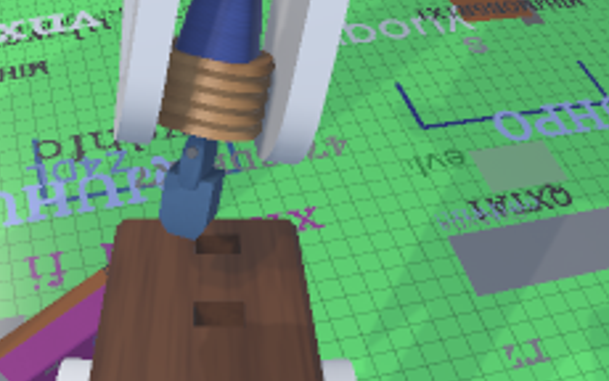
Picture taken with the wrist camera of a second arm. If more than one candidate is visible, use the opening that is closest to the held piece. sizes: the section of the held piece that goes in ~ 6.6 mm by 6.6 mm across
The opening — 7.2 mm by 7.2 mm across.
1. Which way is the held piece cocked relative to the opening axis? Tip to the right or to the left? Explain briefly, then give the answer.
Tip at (185, 231)
30 mm back along its center line: (224, 16)
If it were straight, that would be at (183, 17)
The difference has a component of 41.8 px to the right
At about 7.99 px/mm, that's 41.8 / 7.99 = 5.2 mm
Its tail end leans asin(5.2 / 30) = 10° that way, so its tip points to the left
=> left
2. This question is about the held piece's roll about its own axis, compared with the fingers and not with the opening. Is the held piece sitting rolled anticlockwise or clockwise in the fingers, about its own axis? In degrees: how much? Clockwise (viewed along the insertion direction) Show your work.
Across its tip, its midline runs from (171, 227) to (199, 235)
Square in the fingers, that would run from (170, 229) to (199, 233)
So it's rolled about 21° clockwise
=> clockwise, 21 degrees
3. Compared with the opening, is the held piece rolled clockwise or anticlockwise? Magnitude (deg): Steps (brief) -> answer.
Across its tip, its midline runs from (171, 227) to (199, 235)
Matched to the opening, that would run from (170, 229) to (199, 233)
So it's rolled about 15° clockwise
=> clockwise, 15 degrees
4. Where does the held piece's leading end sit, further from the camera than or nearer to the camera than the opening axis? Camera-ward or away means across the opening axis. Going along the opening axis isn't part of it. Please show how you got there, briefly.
Tip at (185, 231), opening at (219, 313)
Gap along the axis ≈ 12.0 mm
Pushed straight in, it lands at (186, 306)
Its miss has a component of 6.8 px further from the camera
Scale that way ≈ 3.7 px/mm
Offset = 6.8 / 3.7 = 1.8 mm
=> further
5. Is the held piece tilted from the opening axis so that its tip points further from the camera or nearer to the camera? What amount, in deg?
nearer, 4 degrees
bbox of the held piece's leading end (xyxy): [167, 223, 203, 240]
